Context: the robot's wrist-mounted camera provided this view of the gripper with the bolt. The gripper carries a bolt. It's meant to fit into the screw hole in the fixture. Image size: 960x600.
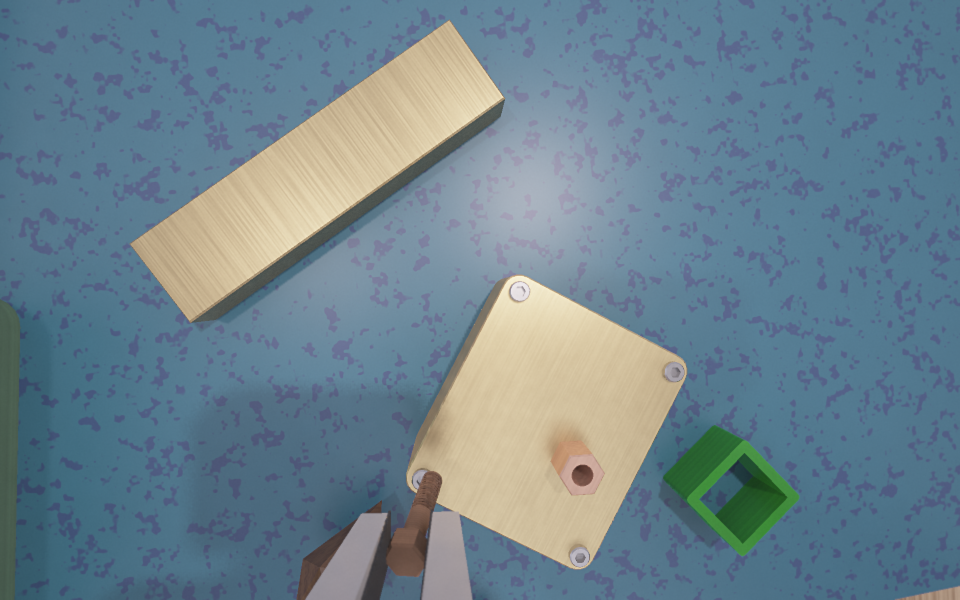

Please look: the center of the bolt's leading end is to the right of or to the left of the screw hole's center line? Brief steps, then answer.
Tip at [432, 478], screw hole at [582, 475]
Gap along the axis ≈ 1.0 mm
Pushed straight in, it lands at [433, 477]
Its miss has a component of 144.3 px to the left
Scale that way ≈ 3.42 px/mm
Offset = 144.3 / 3.42 = 42.2 mm
=> Left
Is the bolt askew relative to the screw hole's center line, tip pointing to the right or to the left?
Right
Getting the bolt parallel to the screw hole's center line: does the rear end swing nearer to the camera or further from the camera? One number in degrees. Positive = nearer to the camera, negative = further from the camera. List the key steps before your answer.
Tip at [432, 478]
20 mm back along its center line: [413, 534]
If it were straight, that would be at [428, 514]
The difference has a component of 16.8 px further from the camera
At about 4.05 px/mm, that's 16.8 / 4.05 = 4.1 mm
Its rear end leans asin(4.1 / 20) = 12° that way, so its tip points nearer to the camera
=> 12
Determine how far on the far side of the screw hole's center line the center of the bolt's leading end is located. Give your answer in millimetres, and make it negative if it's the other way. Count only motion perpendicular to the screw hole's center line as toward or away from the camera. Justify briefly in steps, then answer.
Tip at [432, 478], screw hole at [582, 475]
Gap along the axis ≈ 1.0 mm
Pushed straight in, it lands at [433, 477]
Its miss has a component of 42.2 px nearer to the camera
Scale that way ≈ 3.36 px/mm
Offset = 42.2 / 3.36 = 12.6 mm
=> -12.6
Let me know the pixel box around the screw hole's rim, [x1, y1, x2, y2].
[571, 464, 593, 486]
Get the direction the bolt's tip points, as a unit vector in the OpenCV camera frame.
[0.13, -0.29, 0.95]
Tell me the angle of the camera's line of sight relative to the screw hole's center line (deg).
28°
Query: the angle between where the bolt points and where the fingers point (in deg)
20°
